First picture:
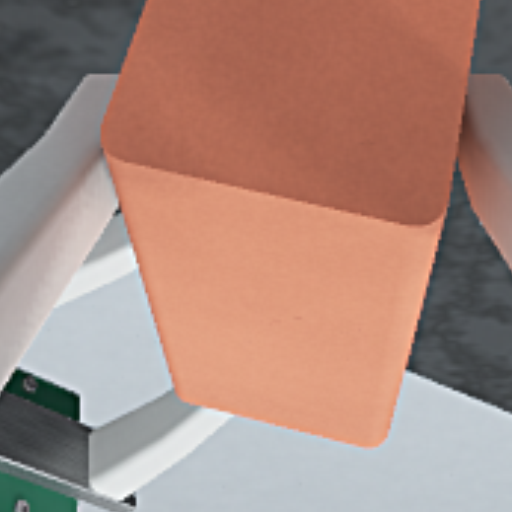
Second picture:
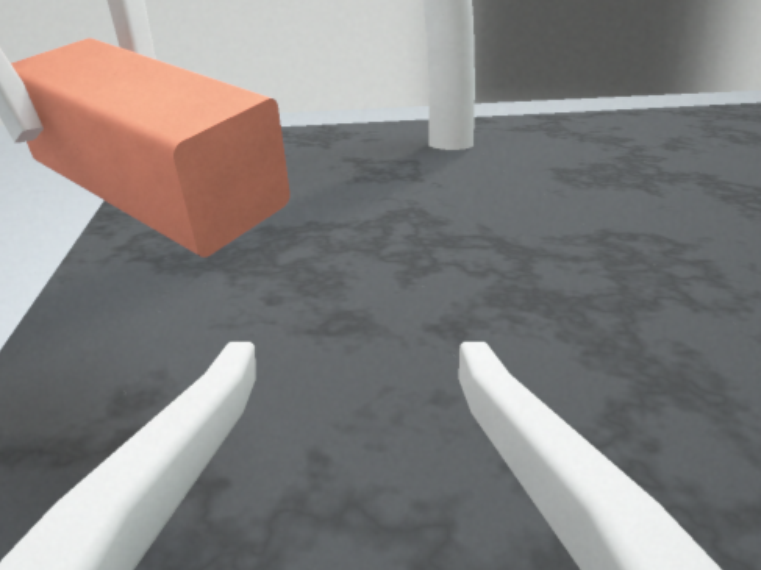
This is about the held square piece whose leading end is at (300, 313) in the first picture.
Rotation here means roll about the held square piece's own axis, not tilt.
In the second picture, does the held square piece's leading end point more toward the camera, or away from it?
toward

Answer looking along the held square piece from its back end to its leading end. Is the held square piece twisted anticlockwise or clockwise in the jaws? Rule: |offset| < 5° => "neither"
clockwise
